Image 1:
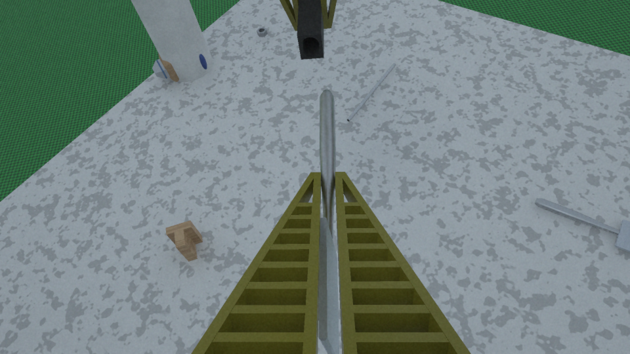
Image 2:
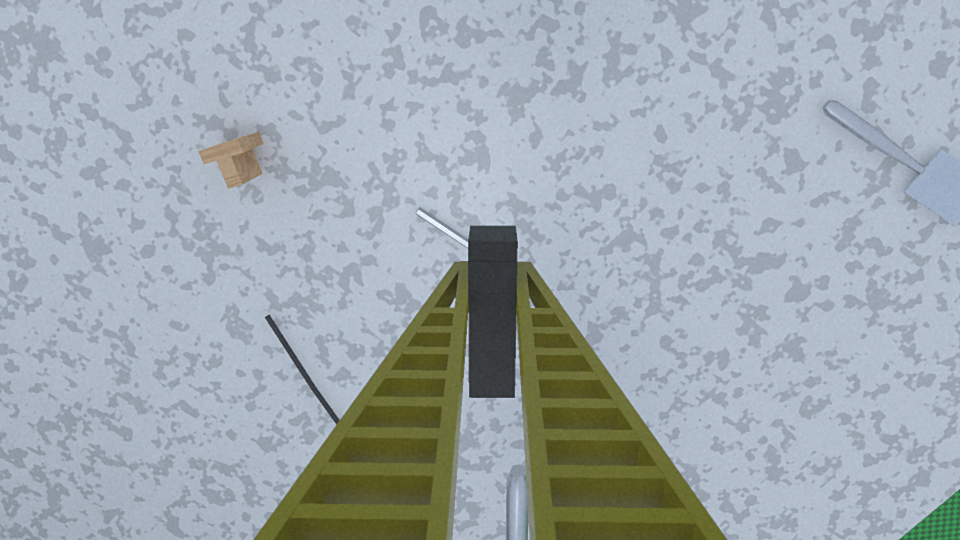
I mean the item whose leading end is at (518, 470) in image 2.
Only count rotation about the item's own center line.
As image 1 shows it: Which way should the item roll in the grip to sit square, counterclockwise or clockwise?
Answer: Clockwise
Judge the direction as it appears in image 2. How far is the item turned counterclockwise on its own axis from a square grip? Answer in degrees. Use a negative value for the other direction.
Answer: -7.4
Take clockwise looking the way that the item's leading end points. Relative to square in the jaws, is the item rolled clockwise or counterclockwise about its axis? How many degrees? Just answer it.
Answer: Counterclockwise, 7.4 degrees
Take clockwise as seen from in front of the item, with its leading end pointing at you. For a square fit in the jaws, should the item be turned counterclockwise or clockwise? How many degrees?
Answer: Counterclockwise, 7.4 degrees
